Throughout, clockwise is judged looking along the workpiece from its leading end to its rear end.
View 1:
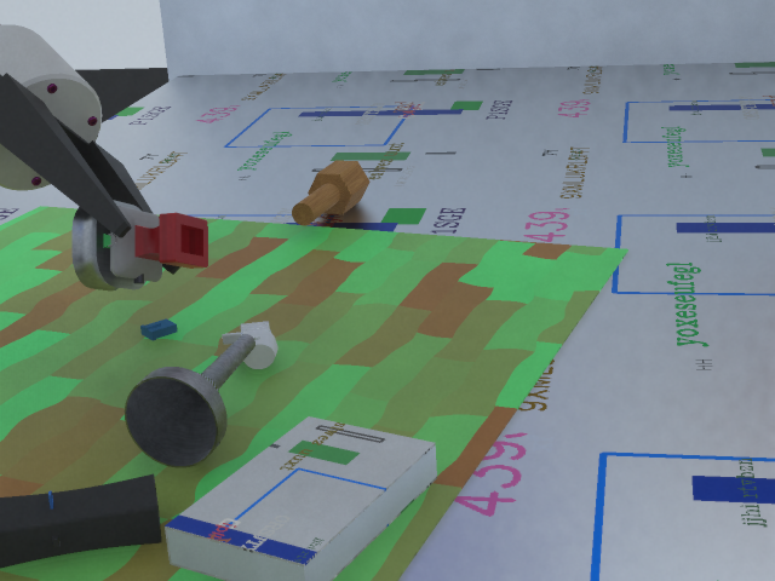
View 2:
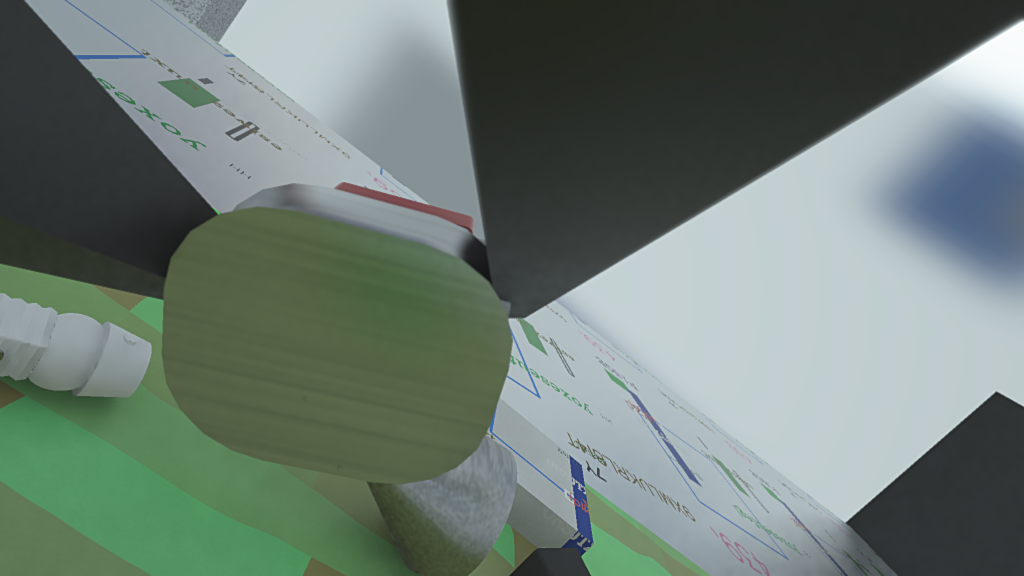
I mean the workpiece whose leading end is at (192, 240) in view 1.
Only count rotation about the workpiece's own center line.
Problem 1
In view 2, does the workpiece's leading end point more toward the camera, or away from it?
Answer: Away
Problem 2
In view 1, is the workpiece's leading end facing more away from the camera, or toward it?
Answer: Toward
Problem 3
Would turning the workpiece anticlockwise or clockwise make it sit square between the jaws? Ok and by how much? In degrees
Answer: Clockwise, 16 deg
